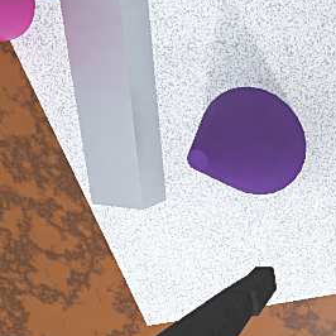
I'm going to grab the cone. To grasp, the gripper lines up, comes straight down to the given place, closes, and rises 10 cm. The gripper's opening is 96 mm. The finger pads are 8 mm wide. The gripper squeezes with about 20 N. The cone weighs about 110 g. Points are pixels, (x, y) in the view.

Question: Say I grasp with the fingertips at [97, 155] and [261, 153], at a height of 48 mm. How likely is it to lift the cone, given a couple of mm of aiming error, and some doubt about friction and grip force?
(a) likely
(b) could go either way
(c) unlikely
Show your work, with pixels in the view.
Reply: Way in: clear.
The fingers overlap it by 25 mm from their tips.
Width at the pads: 31 mm
Once gripped, the pads press on it about 25° from head-on.
Weight: about 110 g
Center of mass: [240, 147], 1 mm horizontally from the middle of where it's gripped
The pads can hold that.
Answer: a
